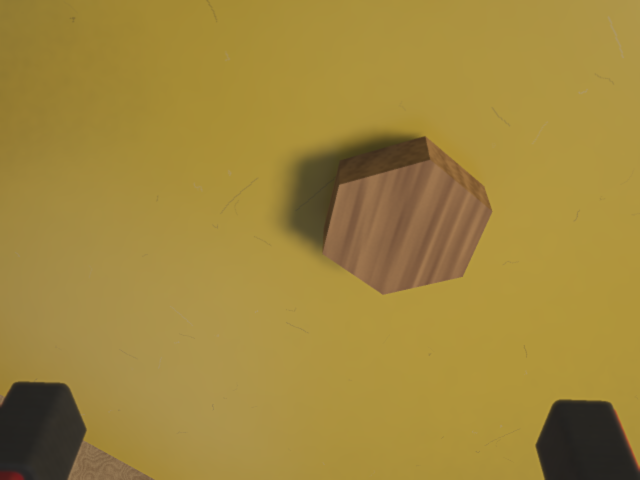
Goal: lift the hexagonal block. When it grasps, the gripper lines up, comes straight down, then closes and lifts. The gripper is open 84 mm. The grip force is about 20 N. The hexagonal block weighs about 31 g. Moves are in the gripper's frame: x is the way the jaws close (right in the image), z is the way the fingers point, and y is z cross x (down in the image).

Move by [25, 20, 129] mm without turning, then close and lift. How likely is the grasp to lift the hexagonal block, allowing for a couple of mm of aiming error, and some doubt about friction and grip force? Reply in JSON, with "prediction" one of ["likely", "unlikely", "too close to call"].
{"prediction": "unlikely"}

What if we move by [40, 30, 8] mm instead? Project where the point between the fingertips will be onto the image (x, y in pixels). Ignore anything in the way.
[492, 469]
